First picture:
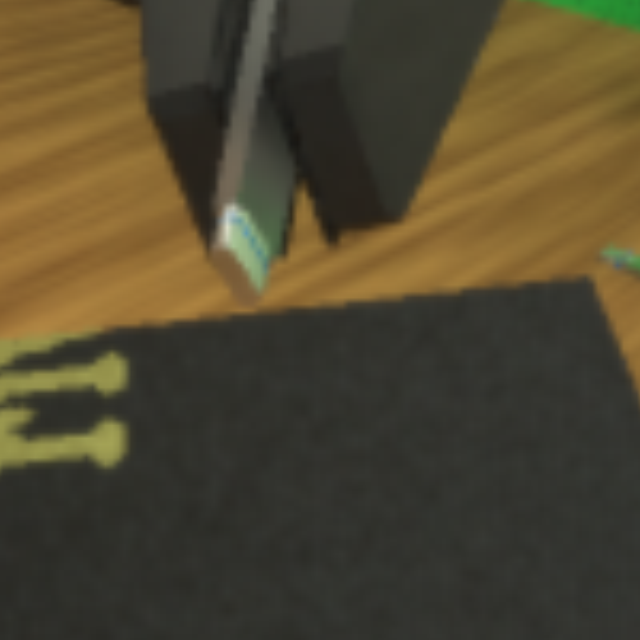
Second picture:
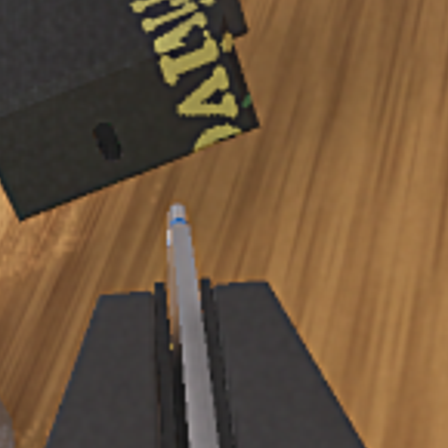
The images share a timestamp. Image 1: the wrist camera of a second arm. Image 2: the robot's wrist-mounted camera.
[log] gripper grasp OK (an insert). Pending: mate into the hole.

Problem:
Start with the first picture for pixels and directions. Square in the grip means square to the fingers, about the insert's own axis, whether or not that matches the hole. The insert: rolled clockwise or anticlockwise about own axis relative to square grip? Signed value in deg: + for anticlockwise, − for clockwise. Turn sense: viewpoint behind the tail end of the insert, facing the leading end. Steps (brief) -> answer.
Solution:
Across its leading end, its midline runs from (224, 283) to (248, 272)
Square in the fingers, that would run from (223, 281) to (249, 274)
So it's rolled about 9° clockwise
Final answer: -9
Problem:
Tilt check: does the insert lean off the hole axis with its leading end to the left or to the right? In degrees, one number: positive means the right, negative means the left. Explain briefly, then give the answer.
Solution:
Leading end at (236, 277)
20 mm back along its center line: (266, 130)
If it were straight, that would be at (226, 156)
The difference has a component of 43.5 px to the right
At about 14.21 px/mm, that's 43.5 / 14.21 = 3.1 mm
Its tail end leans asin(3.1 / 20) = 9° that way, so its leading end points to the left
Final answer: -9
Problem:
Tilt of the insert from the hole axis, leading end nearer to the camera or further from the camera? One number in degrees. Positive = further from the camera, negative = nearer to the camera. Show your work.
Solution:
Leading end at (236, 277)
20 mm back along its center line: (266, 130)
If it were straight, that would be at (226, 156)
The difference has a component of 23.7 px nearer to the camera
At about 13.26 px/mm, that's 23.7 / 13.26 = 1.8 mm
Its tail end leans asin(1.8 / 20) = 5° that way, so its leading end points further from the camera
Final answer: +5
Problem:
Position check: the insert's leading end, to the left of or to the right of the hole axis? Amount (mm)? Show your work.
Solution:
Leading end at (236, 277), hole at (322, 462)
Gap along the axis ≈ 23.0 mm
Pushed straight in, it lands at (252, 462)
Its miss has a component of 70.2 px to the left
Scale that way ≈ 18.7 px/mm
Offset = 70.2 / 18.7 = 3.8 mm
Final answer: left, 3.8 mm
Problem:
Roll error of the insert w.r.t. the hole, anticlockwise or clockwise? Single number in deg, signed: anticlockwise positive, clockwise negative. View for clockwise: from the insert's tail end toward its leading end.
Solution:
-23
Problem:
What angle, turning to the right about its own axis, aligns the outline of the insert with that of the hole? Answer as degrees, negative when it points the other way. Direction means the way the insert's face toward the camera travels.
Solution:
+23
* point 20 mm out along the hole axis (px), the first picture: (299, 299)
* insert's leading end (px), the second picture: (176, 223)
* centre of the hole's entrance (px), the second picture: (108, 142)
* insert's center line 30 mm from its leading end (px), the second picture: (193, 408)
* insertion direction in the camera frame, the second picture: [-0.20, -0.48, 0.86]
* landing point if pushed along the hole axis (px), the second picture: (135, 128)
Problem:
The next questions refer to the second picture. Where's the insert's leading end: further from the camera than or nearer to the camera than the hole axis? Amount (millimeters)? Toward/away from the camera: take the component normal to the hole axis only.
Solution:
nearer, 0.5 mm
